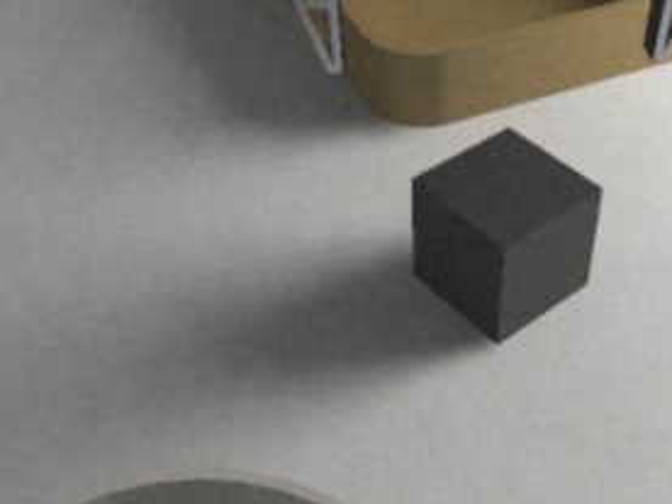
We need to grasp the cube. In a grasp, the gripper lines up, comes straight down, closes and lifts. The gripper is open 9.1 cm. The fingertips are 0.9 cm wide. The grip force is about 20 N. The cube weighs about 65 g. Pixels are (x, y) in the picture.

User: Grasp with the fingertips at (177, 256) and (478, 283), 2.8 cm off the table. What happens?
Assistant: A finger hits the cube on the way in.
